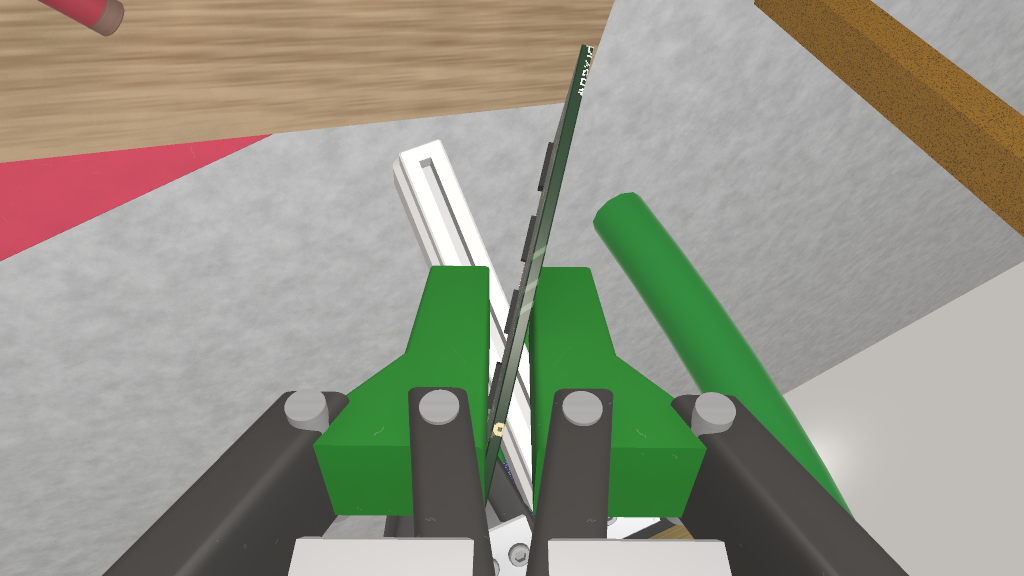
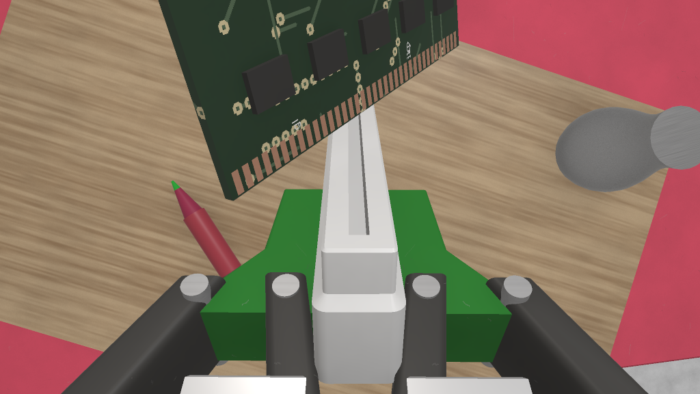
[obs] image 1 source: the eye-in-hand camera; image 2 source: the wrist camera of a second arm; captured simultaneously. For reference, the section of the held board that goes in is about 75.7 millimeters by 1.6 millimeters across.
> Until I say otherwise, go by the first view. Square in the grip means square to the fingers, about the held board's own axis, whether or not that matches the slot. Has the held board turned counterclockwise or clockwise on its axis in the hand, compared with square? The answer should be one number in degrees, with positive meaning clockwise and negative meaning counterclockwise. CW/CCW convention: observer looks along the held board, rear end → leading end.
13
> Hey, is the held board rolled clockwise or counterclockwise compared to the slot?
clockwise
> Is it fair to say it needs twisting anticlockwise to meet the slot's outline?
Yes
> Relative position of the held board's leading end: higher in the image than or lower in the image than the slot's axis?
lower
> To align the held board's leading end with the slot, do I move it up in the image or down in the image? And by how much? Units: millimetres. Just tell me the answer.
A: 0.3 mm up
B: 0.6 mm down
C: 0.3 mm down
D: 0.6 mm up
D
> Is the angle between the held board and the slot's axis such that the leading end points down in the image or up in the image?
up
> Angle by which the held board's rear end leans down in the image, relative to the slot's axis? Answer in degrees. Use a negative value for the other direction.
6
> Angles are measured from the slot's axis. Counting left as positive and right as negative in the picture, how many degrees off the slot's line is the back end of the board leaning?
7°
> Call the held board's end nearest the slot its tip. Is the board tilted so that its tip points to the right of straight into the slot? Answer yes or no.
yes
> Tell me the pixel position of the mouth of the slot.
(491, 321)
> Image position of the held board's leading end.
(514, 322)
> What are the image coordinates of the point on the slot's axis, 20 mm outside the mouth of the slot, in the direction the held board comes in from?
(503, 312)
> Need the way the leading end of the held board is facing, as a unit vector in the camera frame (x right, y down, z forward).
[-0.01, 0.03, 1.00]
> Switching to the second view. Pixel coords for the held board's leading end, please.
(373, 102)
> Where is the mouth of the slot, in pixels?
(354, 133)
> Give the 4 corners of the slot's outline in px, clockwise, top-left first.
(347, 85), (358, 85), (369, 232), (348, 232)
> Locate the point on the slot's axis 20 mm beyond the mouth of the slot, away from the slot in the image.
(355, 30)
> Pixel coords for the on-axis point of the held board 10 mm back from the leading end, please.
(365, 50)
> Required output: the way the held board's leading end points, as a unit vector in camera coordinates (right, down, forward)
[0.16, 0.85, 0.50]
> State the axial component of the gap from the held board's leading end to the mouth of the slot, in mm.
7.1 mm
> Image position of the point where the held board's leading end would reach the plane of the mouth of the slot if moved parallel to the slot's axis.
(372, 137)
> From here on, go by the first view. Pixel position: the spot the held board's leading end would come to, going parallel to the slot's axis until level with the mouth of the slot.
(510, 324)
